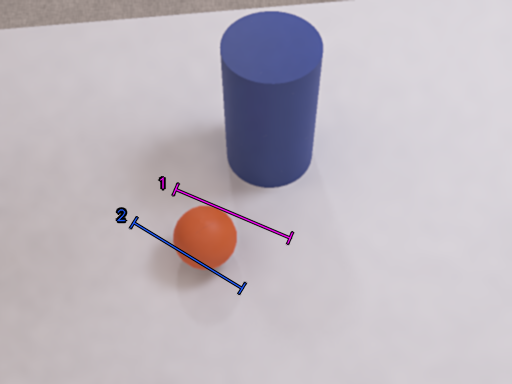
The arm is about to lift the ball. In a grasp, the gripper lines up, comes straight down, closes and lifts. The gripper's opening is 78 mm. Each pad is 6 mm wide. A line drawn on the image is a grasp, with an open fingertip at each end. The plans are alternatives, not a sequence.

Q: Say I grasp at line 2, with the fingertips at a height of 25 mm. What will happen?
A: A finger catches its edge, and pushes it aside.

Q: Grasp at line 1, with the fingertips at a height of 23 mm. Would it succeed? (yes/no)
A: no
